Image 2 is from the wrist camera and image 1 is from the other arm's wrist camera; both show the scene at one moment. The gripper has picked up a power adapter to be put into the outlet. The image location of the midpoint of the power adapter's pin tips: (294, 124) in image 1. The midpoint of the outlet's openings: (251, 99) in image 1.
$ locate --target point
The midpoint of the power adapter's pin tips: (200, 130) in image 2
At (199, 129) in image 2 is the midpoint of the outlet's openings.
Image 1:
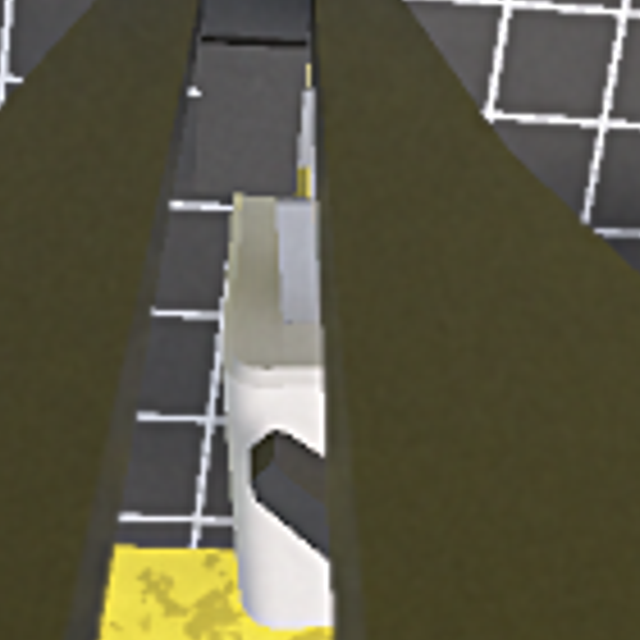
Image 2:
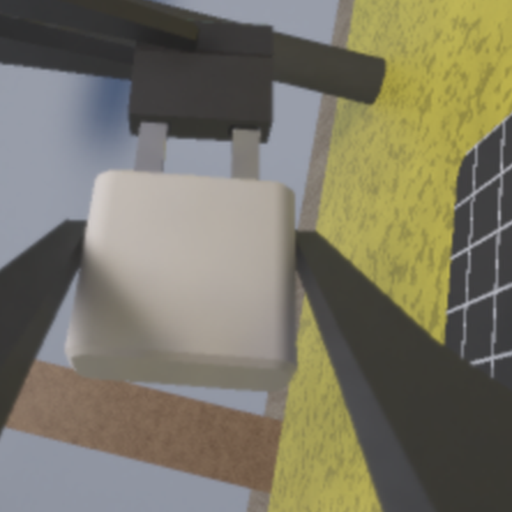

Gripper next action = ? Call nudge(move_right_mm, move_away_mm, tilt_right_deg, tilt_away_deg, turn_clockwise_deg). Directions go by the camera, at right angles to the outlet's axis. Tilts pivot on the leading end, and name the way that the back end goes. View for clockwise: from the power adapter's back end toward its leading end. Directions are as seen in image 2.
nudge(-0.2, 5.5, 1, 6, 0)
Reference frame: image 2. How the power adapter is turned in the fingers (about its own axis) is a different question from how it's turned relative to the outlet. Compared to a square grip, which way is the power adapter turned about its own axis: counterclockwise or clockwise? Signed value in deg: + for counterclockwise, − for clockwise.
0
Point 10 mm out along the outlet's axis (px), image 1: (246, 168)
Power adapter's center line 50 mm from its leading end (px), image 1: (310, 439)
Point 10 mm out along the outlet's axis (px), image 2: (197, 164)
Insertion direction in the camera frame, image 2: [0.05, -0.88, 0.46]
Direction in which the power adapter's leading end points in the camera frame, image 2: [0.06, -0.83, 0.56]
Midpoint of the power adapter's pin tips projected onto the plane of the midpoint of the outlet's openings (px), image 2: (200, 117)
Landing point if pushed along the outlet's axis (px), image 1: (296, 101)
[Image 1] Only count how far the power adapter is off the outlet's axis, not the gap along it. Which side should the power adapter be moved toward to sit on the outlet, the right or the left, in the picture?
left
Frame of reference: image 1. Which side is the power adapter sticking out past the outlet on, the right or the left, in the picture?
right
